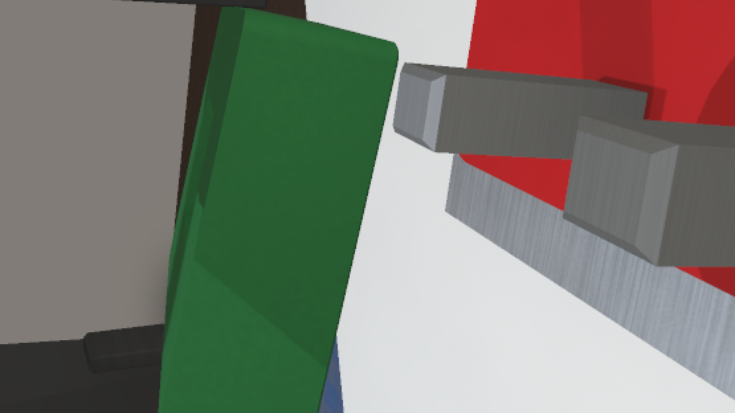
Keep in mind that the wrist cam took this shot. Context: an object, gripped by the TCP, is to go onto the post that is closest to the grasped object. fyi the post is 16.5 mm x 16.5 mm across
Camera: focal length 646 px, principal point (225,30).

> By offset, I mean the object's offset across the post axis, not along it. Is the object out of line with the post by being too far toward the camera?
No
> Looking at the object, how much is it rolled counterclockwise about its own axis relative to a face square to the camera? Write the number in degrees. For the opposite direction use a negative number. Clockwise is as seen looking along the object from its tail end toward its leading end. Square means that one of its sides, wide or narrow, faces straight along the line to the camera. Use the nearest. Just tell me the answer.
-15
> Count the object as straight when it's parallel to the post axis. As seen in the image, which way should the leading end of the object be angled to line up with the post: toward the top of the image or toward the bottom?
top
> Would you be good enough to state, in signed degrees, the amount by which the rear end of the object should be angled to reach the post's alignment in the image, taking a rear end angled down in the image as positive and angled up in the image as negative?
+8°
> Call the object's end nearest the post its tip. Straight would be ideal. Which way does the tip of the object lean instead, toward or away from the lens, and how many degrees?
Toward the lens, 10°
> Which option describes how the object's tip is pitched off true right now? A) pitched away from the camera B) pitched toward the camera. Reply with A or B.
B
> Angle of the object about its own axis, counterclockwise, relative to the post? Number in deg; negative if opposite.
1
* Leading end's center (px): (314,187)
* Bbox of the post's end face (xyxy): [563, 129, 651, 245]
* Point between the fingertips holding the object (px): (246,169)
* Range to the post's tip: 10.9 cm
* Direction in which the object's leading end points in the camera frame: [0.98, 0.20, 0.07]
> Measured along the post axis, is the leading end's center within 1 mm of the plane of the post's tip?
No
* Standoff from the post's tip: 41 mm
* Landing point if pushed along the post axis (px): (563,196)
